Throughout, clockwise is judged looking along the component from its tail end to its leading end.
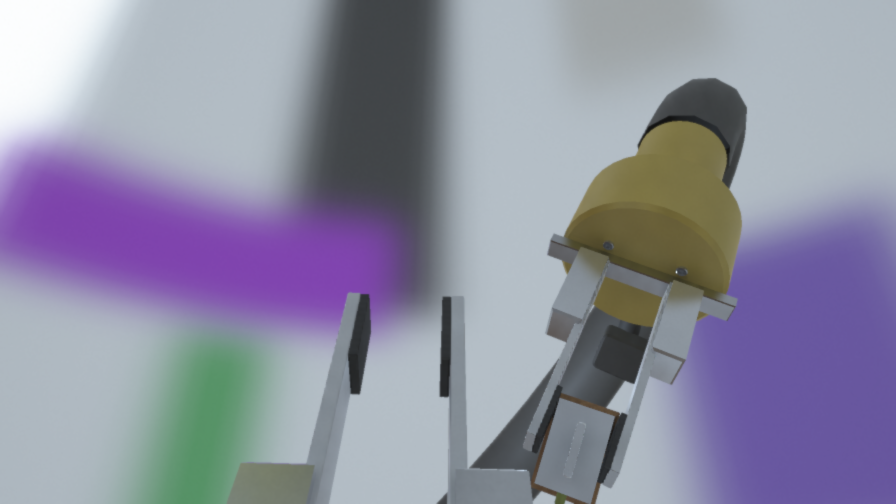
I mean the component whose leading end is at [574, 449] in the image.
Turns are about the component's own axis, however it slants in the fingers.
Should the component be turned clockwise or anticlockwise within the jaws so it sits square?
anticlockwise
